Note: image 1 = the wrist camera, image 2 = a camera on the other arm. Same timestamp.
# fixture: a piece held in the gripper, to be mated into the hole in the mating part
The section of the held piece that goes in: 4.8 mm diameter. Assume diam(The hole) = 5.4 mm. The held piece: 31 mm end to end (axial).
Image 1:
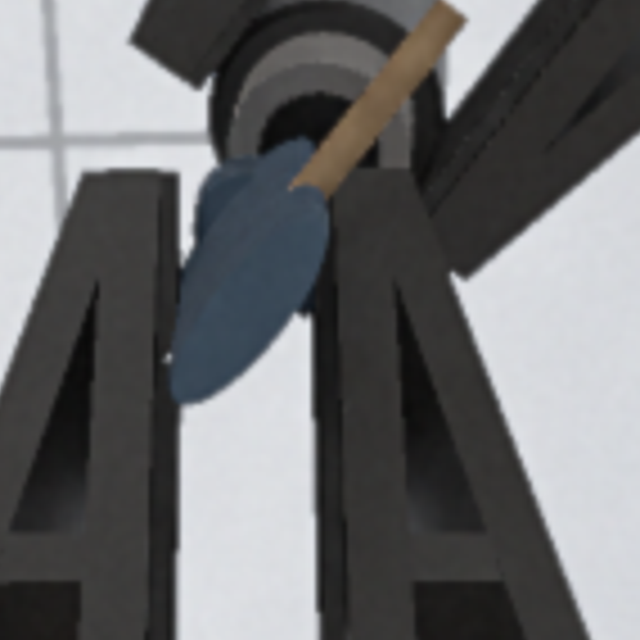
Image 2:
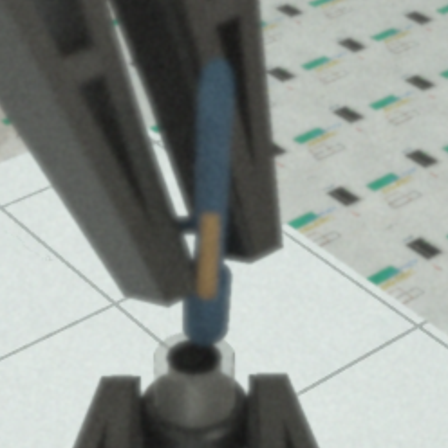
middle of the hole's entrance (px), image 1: (319, 152)
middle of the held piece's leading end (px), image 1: (247, 207)
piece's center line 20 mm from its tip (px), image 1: (247, 270)
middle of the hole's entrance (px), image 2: (194, 357)
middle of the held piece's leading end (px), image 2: (205, 328)
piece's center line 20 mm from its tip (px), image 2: (212, 184)
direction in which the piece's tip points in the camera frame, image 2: [-0.03, 0.59, 0.81]
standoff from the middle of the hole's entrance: 0.5 mm
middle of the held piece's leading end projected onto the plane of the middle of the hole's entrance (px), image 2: (205, 332)
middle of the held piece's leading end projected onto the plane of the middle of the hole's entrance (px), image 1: (248, 204)
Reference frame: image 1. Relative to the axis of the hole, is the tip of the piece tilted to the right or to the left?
left
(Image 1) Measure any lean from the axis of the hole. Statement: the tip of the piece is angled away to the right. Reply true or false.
false
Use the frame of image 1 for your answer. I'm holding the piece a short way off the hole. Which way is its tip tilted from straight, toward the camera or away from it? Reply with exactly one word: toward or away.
away
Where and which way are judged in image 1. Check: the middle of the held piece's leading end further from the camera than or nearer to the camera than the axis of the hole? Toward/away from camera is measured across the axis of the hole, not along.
further
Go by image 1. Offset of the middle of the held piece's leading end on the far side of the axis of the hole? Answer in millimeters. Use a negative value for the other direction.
3.1
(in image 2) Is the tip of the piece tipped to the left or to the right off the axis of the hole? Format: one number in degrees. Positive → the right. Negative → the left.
-1.8
